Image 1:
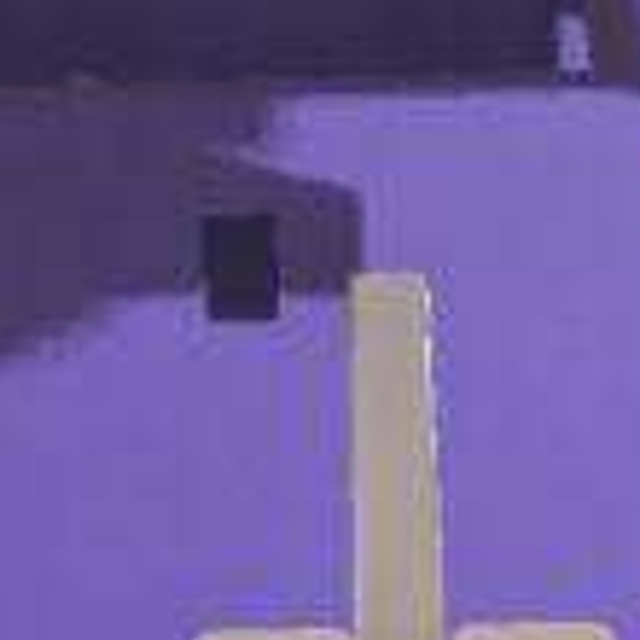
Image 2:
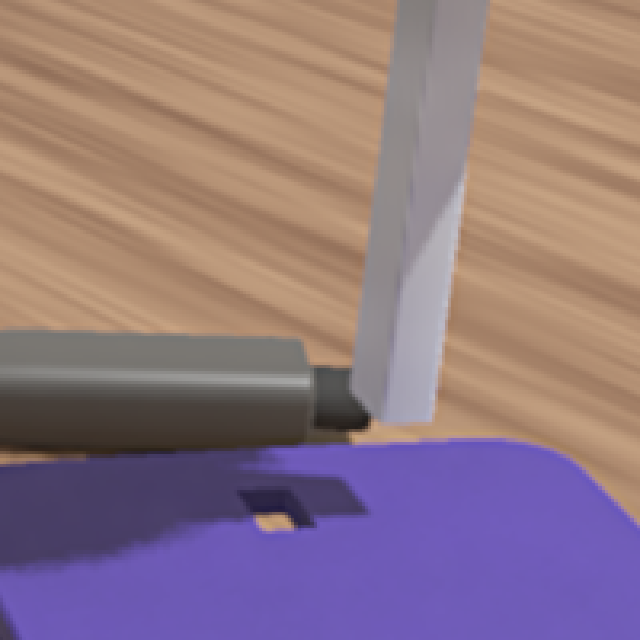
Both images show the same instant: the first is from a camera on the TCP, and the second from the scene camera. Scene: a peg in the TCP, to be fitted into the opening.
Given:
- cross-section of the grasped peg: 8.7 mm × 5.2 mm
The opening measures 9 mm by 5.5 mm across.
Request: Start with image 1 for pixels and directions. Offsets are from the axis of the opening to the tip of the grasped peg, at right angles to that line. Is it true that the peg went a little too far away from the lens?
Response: No
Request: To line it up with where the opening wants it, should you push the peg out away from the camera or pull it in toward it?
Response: Push out
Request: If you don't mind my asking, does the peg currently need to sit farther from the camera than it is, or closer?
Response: farther
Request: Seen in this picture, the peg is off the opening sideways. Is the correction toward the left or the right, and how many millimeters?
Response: Toward the left, 10 mm
